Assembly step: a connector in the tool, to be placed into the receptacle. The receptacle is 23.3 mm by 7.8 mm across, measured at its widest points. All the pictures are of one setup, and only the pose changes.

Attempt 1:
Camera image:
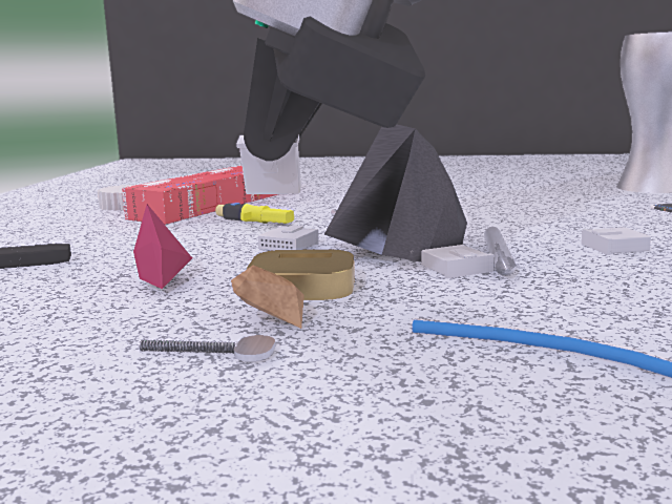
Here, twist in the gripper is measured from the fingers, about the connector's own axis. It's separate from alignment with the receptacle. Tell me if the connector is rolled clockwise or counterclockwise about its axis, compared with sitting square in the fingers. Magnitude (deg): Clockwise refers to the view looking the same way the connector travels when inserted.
0.0°

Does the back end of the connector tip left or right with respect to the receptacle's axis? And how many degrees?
3.2° left

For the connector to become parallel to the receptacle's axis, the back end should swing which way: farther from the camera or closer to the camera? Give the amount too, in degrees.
19.5° farther

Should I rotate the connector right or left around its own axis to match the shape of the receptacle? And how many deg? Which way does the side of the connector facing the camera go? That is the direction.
1.5° right

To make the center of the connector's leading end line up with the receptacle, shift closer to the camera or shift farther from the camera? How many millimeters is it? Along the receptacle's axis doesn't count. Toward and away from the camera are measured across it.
1.9 mm farther
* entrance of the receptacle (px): (305, 255)
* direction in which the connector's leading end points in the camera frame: [0.05, 0.83, 0.56]

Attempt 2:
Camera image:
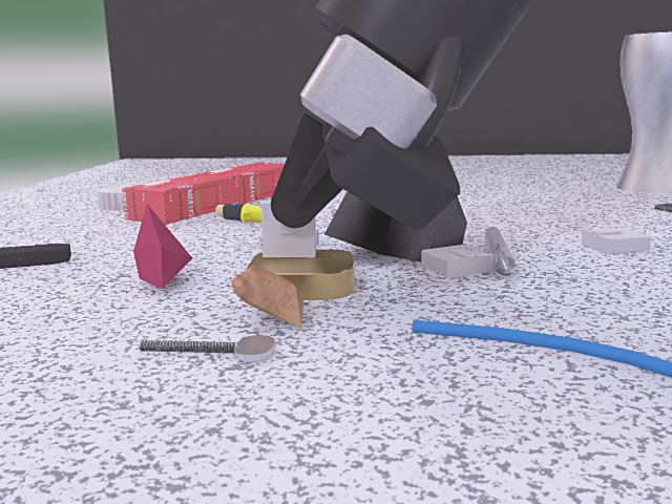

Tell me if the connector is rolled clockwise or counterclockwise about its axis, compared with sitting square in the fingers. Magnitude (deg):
0.0°

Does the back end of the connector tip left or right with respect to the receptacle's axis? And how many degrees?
1.7° right

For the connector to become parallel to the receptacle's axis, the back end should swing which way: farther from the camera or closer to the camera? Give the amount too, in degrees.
0.3° closer

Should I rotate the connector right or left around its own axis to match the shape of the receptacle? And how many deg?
3.0° left

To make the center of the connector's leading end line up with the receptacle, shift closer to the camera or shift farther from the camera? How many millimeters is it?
1.5 mm farther
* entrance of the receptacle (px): (305, 255)
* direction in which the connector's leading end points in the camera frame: [-0.01, 0.97, 0.24]
